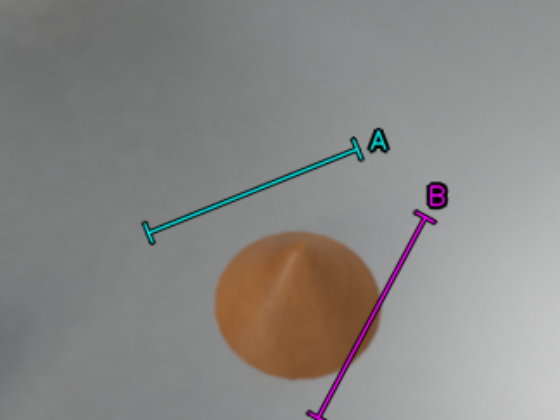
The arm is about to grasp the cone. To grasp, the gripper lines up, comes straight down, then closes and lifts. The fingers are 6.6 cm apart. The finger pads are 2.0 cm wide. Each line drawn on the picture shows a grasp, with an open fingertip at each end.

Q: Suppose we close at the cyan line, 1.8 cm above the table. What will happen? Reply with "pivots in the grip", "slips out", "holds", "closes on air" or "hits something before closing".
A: closes on air
